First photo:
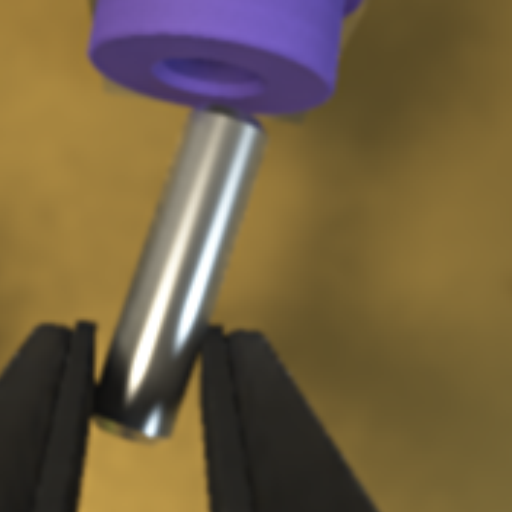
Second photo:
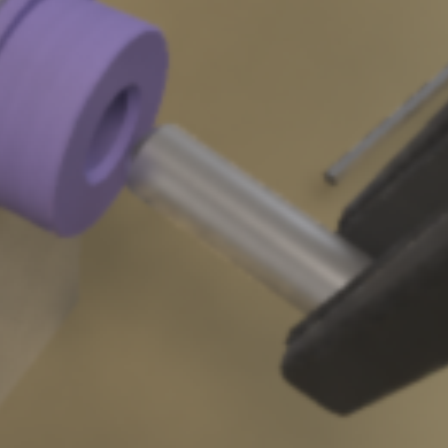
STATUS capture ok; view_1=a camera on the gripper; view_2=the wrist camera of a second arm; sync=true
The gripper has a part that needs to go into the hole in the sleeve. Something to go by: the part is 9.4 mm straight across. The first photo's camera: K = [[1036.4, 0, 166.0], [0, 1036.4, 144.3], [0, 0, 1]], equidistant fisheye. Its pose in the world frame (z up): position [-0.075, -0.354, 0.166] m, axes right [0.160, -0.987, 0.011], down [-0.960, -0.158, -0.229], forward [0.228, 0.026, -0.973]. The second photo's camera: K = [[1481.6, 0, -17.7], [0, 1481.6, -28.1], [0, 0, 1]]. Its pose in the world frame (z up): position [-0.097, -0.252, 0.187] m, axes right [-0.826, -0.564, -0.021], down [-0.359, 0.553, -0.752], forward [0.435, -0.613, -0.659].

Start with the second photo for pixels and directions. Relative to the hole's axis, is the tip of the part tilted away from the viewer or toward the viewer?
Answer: Away
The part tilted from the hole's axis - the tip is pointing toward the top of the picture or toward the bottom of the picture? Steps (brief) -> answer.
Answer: Tip at (142, 151)
20 mm back along its center line: (284, 250)
If it were straight, that would be at (300, 225)
The difference has a component of 29.2 px toward the bottom of the picture
At about 9.07 px/mm, that's 29.2 / 9.07 = 3.2 mm
Its rear end leans asin(3.2 / 20) = 9° that way, so its tip points toward the top of the picture
=> Up
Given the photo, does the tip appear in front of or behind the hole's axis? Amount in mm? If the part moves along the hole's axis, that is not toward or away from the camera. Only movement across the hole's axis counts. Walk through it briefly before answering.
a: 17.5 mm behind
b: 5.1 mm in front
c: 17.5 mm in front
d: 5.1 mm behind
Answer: The second photo: tip at (142, 151), hole at (113, 134)
The first photo: tip at (231, 114), hole at (209, 78)
Let g be the gap along the axis, d the offset away from the second photo's camera, and s the offset downward in the second photo
s ≈ 0.3 mm
In the second photo it looks 3.9 mm out along the axis: 0.95 g + 0.32 d = 3.9
In the first photo it looks 3.0 mm across the axis (right is positive): 0.63 d - 0.78 s = 3.0
Solving: g = 2.4 mm, d = 5.1 mm
=> d
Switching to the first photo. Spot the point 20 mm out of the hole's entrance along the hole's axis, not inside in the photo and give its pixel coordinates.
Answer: (179, 264)
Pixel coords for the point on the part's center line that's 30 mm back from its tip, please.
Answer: (145, 377)
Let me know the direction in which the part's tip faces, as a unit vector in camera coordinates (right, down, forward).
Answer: [0.31, -0.94, 0.16]
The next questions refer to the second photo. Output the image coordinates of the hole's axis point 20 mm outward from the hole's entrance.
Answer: (272, 209)
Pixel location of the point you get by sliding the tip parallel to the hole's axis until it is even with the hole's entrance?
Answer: (125, 142)
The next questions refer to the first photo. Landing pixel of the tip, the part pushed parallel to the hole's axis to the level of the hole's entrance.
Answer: (235, 94)
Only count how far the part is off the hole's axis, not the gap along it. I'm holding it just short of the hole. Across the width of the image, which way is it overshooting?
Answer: To the right.
